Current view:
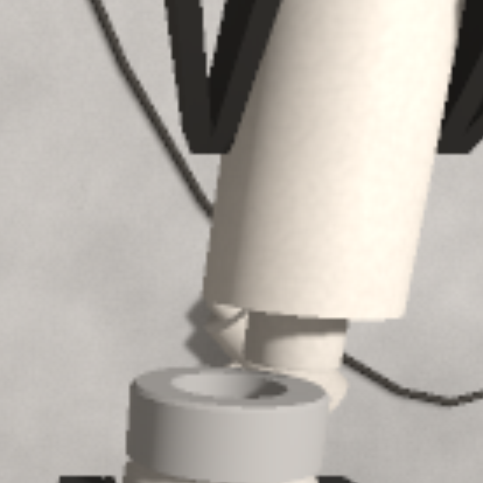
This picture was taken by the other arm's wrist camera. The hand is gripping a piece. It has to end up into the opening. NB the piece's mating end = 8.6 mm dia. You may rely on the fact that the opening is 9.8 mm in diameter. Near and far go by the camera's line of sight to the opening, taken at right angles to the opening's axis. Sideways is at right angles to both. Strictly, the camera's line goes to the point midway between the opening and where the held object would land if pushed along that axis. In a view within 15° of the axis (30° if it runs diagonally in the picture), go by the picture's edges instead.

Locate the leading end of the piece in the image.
(290, 363)

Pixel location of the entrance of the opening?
(228, 385)

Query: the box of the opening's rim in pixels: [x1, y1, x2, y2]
[170, 373, 288, 398]

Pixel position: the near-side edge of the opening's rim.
(225, 397)

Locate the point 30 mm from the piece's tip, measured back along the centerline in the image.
(348, 11)

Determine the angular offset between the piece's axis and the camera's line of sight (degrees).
81°

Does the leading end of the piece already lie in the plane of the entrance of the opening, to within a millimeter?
Yes

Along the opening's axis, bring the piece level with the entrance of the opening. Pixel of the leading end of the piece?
(289, 369)

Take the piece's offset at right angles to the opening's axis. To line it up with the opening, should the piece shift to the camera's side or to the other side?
the camera's side

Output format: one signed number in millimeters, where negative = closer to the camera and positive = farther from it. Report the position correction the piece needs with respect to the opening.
-8.6

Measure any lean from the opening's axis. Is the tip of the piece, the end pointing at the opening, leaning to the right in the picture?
No

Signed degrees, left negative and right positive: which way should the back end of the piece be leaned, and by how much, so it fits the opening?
-2°

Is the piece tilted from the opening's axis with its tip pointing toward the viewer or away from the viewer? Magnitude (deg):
Toward, 2°
